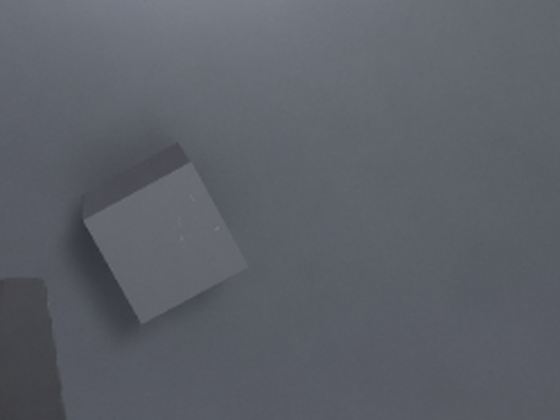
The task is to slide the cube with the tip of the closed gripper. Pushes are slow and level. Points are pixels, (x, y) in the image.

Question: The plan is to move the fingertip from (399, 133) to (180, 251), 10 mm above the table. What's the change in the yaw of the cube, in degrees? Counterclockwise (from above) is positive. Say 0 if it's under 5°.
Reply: -43
